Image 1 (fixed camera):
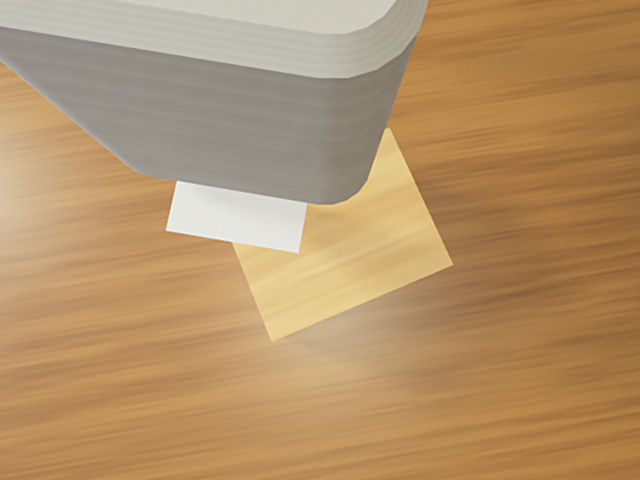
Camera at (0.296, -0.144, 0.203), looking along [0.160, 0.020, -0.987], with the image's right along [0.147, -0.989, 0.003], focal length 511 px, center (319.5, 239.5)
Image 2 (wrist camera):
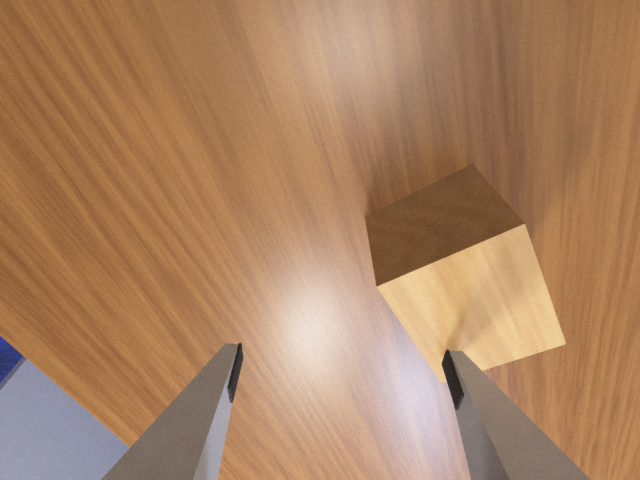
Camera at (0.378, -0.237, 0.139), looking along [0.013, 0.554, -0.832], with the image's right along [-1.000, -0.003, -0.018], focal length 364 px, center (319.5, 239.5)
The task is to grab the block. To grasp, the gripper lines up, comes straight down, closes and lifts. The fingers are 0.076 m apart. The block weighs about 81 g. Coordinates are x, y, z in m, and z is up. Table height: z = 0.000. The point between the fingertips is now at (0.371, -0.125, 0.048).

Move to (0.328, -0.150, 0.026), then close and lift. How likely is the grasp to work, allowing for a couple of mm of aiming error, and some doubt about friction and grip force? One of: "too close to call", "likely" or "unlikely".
likely

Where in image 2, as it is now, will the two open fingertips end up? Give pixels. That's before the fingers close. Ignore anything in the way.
(356, 265) and (552, 271)

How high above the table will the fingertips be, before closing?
0.026 m

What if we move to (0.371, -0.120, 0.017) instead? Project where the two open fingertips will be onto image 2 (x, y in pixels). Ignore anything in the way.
(256, 304) and (423, 309)

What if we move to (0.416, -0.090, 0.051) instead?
(145, 411) and (323, 416)

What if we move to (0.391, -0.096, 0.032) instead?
(213, 363) and (378, 368)

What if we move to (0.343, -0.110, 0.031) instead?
(317, 342) and (490, 348)
